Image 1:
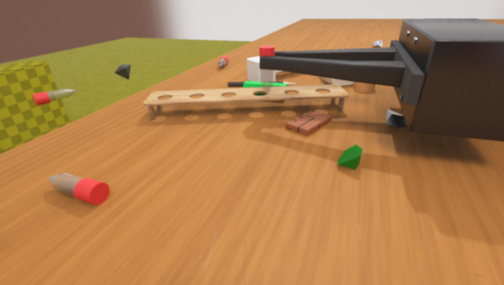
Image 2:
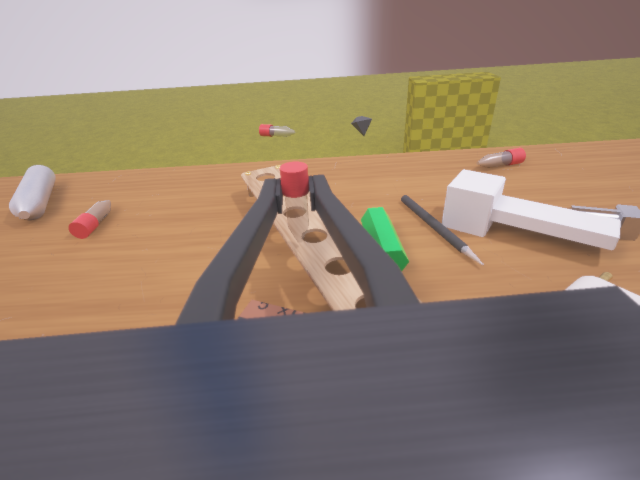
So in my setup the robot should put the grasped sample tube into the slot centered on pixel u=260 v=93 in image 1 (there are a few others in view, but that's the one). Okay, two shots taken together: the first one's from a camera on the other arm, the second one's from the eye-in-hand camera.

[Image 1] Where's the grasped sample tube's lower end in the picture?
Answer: (267, 93)
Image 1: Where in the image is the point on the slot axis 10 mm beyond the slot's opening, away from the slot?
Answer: (259, 83)
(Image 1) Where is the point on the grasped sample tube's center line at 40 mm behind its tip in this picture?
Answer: (266, 49)
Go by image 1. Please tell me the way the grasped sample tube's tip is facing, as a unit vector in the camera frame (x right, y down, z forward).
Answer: [0.03, 0.88, 0.47]
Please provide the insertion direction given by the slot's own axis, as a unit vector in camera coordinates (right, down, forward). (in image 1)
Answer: [0.03, 0.88, 0.48]
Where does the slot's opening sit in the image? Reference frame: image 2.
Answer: (314, 235)
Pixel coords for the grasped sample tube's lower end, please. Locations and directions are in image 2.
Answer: (299, 241)
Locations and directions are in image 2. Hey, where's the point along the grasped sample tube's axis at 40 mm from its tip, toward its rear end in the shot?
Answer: (293, 171)
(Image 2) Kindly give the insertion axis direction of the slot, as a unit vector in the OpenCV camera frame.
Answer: [0.06, 0.83, 0.55]
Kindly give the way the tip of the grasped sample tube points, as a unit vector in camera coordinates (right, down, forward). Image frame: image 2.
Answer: [0.04, 0.84, 0.55]
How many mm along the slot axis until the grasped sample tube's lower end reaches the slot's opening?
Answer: 3.3 mm
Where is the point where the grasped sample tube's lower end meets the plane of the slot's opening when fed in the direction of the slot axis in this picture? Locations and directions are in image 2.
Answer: (300, 246)
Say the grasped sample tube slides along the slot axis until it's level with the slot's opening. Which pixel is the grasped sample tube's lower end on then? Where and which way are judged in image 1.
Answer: (267, 96)
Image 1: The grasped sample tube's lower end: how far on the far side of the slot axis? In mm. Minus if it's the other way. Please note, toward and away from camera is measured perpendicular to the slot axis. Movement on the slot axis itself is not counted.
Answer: -10.5
